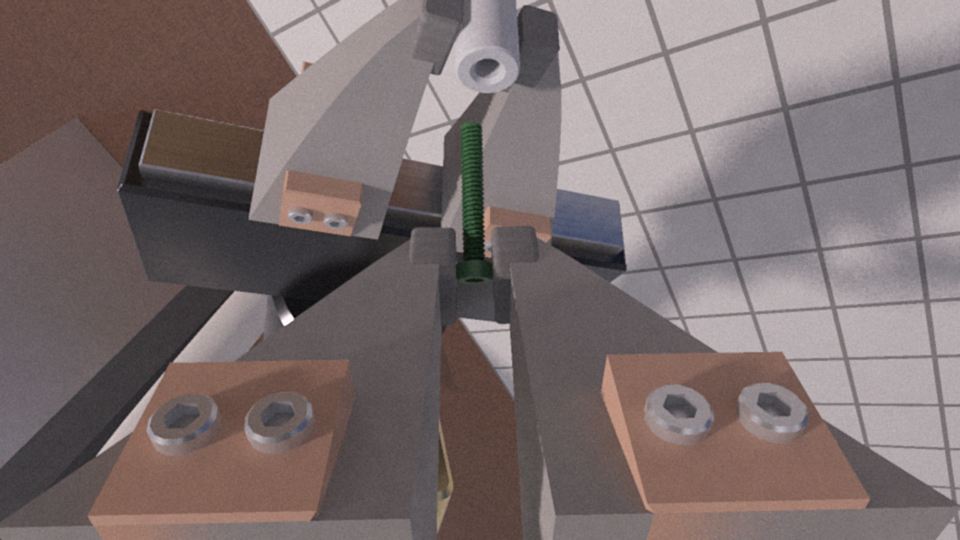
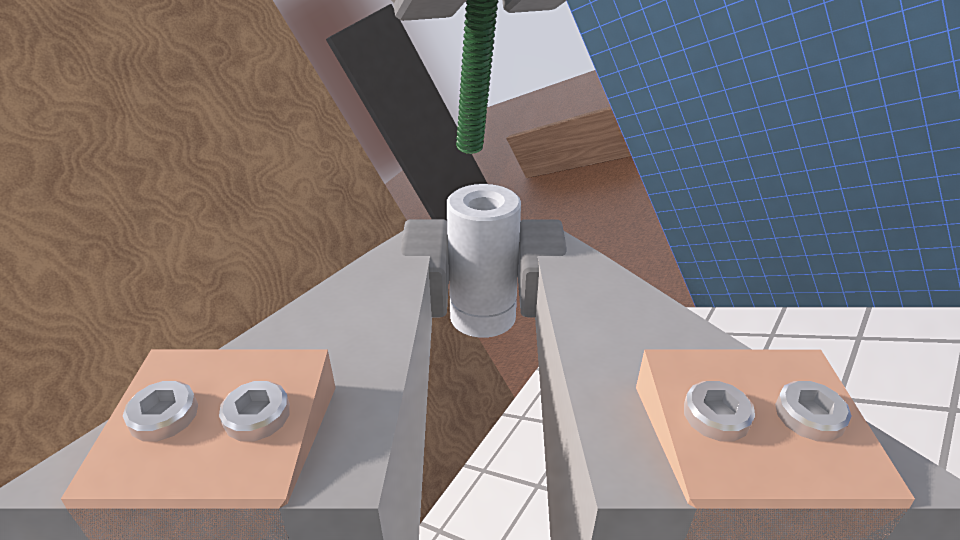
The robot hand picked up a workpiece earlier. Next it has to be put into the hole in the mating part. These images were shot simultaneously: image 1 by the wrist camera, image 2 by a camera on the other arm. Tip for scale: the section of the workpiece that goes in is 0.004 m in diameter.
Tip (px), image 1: (471, 126)
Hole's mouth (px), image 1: (487, 71)
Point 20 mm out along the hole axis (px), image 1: (490, 162)
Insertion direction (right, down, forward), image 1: [-0.01, -0.90, 0.44]
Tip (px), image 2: (469, 146)
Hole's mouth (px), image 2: (483, 200)
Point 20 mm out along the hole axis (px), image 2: (484, 73)
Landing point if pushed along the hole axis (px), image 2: (470, 210)
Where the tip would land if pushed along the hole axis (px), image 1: (470, 81)
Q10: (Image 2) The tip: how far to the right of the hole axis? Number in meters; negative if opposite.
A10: -0.002
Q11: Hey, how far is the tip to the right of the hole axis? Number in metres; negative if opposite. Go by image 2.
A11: -0.002
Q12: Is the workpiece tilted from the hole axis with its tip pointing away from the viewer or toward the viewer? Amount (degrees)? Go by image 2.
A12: 11.7° away
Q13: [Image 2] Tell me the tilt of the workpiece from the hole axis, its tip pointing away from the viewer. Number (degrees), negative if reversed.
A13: 11.7
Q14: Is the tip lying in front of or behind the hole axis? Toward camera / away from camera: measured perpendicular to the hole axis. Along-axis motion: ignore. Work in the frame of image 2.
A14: In front
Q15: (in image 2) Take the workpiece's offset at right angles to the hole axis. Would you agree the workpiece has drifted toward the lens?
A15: Yes
